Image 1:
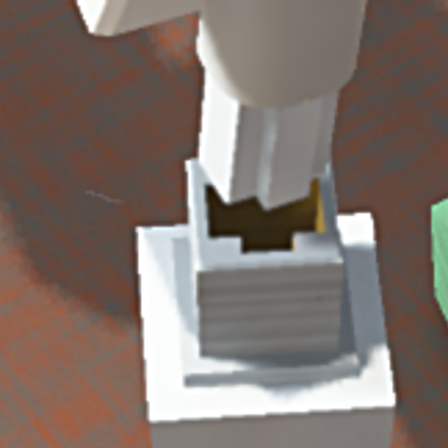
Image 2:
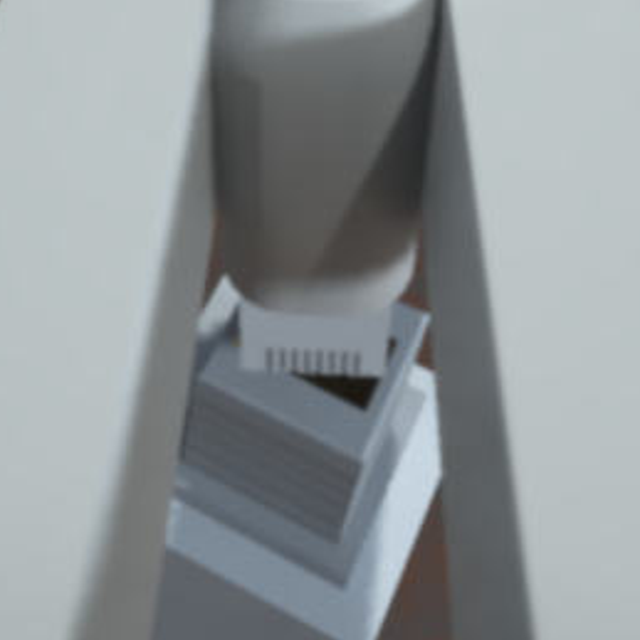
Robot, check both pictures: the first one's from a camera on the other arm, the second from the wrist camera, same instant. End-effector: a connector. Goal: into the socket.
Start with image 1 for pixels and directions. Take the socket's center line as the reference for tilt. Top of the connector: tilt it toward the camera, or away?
Toward
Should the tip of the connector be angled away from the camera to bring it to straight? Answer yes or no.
yes
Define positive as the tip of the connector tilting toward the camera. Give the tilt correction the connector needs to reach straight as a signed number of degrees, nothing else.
-4
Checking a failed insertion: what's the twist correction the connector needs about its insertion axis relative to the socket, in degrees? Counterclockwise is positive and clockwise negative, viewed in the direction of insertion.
-23°
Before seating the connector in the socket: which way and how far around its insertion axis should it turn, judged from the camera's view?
clockwise 23°
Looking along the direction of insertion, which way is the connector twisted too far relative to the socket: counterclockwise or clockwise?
counterclockwise
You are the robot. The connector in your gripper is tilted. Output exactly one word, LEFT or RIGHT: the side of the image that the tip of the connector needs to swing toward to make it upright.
RIGHT
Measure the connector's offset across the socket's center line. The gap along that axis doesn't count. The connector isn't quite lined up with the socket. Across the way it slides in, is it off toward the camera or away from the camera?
away
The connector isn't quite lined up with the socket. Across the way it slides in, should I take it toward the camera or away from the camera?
toward
